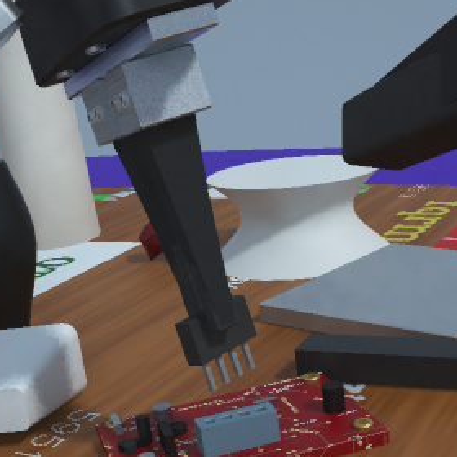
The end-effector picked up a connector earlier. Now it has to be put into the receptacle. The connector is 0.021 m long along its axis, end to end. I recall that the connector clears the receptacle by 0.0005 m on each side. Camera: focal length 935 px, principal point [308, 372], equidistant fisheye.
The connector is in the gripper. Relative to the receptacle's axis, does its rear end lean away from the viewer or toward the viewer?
away
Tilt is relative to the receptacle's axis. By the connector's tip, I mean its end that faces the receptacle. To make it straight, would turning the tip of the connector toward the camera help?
No
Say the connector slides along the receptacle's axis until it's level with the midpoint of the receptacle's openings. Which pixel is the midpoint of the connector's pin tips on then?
[238, 418]
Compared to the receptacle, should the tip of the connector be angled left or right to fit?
Left.
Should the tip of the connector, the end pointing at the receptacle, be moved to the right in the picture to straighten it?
No
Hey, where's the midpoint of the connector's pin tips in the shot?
[233, 379]
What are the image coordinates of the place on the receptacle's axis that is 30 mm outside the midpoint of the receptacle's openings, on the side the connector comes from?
[222, 315]
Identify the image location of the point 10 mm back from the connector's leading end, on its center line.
[221, 345]
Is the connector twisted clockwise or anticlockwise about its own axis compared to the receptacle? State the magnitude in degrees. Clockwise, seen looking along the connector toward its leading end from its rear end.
27.5 degrees anticlockwise
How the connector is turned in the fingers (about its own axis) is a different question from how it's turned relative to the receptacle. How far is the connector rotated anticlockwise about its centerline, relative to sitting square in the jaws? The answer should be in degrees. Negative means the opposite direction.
19.9
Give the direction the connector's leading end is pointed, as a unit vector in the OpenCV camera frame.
[0.29, 0.92, 0.28]
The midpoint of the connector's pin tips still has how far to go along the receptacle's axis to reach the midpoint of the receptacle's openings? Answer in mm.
12 mm
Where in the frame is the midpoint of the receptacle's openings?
[235, 414]
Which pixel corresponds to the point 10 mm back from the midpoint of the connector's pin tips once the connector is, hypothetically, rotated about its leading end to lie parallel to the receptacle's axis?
[228, 345]
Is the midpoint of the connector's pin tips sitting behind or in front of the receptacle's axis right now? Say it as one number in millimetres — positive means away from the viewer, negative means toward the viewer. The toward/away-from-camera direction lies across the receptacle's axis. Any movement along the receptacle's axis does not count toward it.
-3
